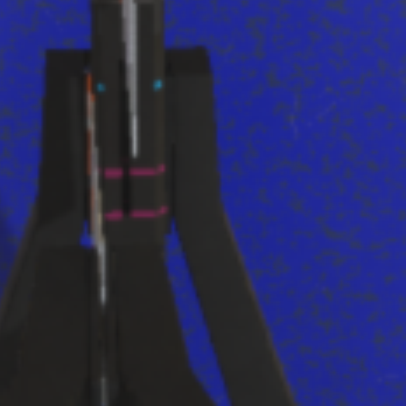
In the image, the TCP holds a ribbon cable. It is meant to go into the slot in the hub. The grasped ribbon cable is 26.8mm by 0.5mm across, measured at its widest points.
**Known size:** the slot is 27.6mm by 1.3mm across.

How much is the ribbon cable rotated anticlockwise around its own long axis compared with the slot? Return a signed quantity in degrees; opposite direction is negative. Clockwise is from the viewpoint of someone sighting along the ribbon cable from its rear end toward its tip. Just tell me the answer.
0
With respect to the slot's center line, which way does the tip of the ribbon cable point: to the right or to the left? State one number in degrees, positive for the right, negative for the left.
-1
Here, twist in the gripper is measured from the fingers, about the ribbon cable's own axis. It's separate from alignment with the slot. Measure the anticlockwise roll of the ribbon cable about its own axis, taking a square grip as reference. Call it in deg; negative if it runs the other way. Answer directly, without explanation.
0
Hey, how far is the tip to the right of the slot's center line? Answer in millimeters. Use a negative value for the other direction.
-5.5
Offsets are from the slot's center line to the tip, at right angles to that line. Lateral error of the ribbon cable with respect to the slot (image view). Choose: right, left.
Left
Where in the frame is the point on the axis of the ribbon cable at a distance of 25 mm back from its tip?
(96, 223)
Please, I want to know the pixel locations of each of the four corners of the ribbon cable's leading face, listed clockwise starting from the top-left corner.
(86, 69), (89, 69), (94, 215), (90, 215)
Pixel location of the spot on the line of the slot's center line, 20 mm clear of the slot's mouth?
(129, 207)
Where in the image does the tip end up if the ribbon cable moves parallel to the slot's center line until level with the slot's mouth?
(90, 141)
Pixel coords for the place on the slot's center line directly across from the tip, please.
(125, 142)
